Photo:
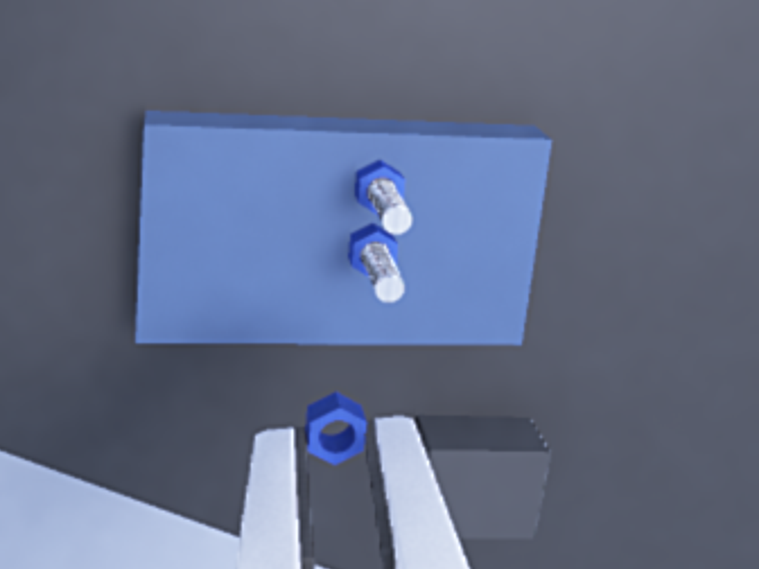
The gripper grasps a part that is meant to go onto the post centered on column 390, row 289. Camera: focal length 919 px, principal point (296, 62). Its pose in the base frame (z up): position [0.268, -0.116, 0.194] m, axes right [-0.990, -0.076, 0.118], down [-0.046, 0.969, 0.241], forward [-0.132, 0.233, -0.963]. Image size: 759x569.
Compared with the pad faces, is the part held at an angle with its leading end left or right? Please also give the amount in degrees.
left, 5°
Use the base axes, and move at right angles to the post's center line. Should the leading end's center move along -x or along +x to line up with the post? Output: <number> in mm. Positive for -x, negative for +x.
14
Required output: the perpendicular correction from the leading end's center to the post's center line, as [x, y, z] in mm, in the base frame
[-14.3, -12.6, 0.0]
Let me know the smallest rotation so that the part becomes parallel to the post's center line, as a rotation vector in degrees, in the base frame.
[0, 0, 0]
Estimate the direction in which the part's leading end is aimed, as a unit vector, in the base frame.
[0.00, 0.00, -1.00]
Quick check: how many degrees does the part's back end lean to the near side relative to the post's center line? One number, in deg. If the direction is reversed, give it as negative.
0
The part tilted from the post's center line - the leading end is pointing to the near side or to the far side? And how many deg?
0°
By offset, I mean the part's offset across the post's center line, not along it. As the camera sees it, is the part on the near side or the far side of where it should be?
the far side
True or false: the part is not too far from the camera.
False
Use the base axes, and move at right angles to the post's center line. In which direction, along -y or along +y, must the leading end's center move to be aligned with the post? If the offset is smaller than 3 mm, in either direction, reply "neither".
-y
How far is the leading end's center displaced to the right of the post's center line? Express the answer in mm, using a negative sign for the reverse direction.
-18
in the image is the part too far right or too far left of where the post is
too far left
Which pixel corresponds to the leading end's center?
(332, 418)
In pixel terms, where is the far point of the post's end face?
(394, 301)
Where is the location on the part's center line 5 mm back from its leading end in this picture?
(337, 436)
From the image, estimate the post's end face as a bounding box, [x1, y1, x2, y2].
[375, 276, 404, 302]
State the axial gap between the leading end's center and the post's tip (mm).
24 mm
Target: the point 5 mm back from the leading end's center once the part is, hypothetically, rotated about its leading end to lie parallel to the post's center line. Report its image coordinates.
(337, 436)
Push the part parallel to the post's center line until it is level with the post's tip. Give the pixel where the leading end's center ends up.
(314, 345)
